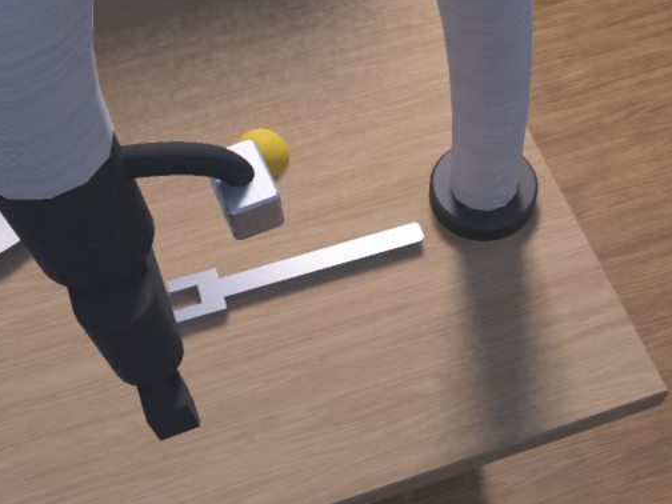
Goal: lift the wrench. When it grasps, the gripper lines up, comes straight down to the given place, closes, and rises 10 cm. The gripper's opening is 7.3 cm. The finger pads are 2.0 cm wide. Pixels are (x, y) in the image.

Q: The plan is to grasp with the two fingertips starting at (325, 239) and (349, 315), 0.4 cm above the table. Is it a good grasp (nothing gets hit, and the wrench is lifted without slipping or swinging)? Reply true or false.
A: true
